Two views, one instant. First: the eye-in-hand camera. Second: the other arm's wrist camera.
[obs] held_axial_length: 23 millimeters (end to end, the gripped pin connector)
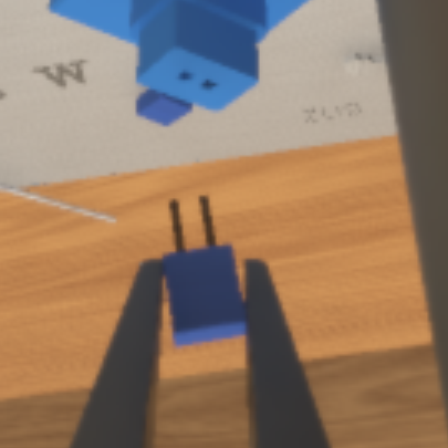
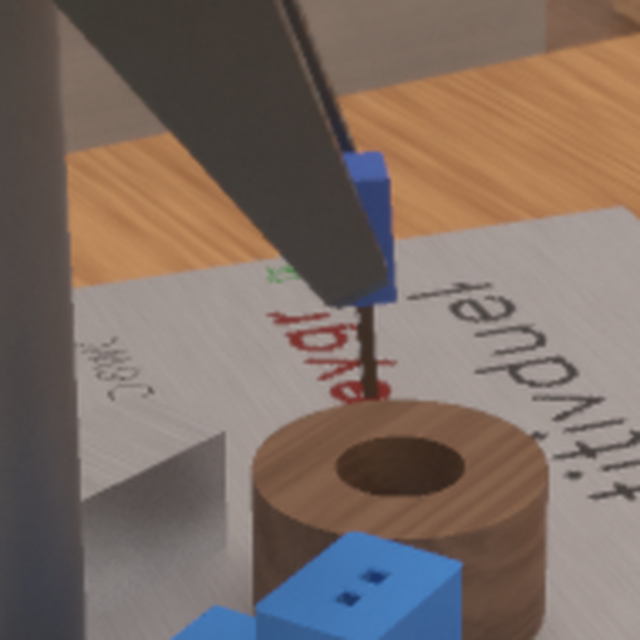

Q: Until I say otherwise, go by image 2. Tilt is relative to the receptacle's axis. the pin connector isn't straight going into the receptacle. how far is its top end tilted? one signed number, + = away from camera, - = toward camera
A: +9.2°

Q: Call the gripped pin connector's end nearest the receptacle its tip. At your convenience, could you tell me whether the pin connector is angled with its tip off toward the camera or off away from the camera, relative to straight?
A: Toward

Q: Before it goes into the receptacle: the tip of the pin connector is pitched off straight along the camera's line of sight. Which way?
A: Toward the lens

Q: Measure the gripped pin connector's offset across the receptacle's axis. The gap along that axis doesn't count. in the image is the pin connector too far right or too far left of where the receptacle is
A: too far right

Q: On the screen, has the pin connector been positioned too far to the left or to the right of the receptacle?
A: It has been positioned too far to the right.

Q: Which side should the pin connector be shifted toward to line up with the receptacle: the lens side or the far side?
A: the far side

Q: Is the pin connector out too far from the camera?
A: No

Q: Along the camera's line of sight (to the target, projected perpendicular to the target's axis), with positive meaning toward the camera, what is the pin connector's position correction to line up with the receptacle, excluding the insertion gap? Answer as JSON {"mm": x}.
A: {"mm": -1}

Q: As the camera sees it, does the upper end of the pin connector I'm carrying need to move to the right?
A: Yes

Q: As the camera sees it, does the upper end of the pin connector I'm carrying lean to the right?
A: No
